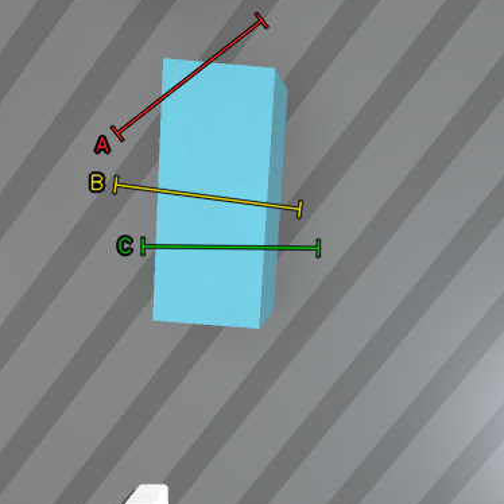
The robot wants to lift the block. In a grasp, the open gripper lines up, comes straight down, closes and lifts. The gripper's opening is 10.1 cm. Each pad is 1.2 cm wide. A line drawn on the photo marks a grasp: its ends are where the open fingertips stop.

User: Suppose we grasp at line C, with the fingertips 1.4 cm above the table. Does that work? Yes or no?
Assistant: Yes
